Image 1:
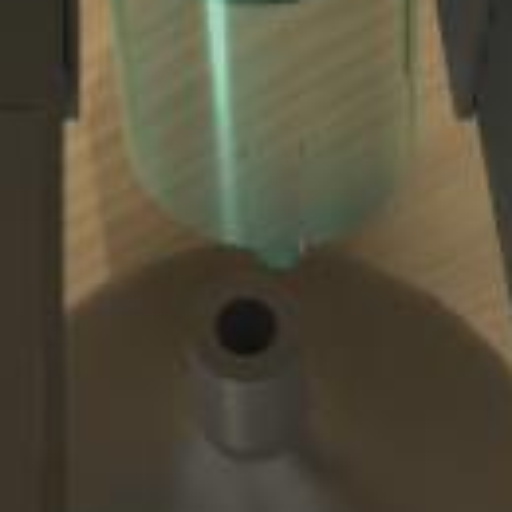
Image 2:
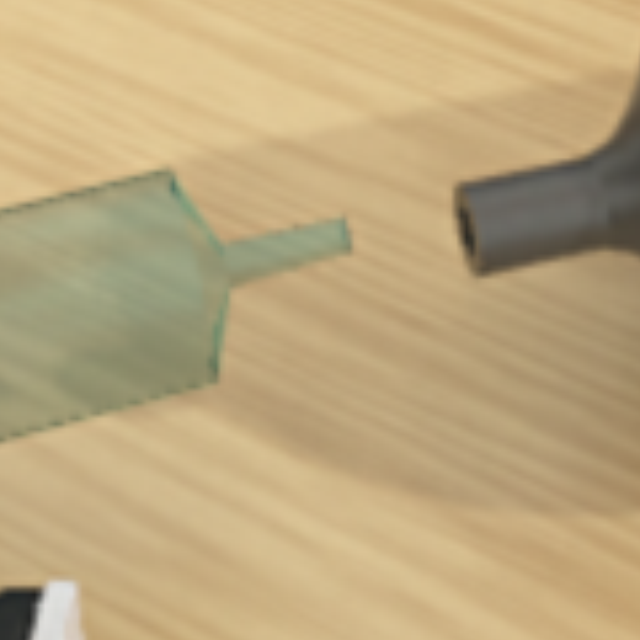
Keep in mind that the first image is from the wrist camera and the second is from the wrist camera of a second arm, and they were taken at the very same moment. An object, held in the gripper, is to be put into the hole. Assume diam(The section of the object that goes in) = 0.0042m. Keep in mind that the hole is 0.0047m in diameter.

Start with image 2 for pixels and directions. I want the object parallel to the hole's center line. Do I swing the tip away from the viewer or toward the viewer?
Away

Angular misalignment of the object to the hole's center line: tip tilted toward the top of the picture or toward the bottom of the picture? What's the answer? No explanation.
Up

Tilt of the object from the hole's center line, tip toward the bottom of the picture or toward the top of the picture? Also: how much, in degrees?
Up, 2°

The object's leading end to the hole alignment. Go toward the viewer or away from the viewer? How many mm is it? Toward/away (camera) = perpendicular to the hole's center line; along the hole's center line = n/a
Toward, 2 mm

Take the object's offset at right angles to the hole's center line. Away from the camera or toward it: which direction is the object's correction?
Toward the camera.

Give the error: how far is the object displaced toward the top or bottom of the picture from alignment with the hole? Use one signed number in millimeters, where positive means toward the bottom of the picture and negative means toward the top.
-2 mm

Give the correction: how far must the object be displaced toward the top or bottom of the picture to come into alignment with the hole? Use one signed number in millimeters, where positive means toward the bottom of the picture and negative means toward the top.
+2 mm

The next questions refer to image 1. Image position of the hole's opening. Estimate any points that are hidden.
(246, 326)

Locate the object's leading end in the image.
(278, 247)

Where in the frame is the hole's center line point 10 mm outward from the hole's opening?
(240, 254)

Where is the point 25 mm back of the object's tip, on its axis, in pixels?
(265, 20)

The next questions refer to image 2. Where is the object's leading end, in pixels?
(346, 234)

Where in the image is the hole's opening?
(466, 230)

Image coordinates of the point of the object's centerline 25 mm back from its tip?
(77, 304)

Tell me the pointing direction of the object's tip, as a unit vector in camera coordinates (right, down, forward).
[0.95, -0.21, 0.22]

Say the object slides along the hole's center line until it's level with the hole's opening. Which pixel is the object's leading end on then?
(458, 210)

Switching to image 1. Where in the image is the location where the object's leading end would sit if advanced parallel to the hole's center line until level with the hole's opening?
(283, 325)
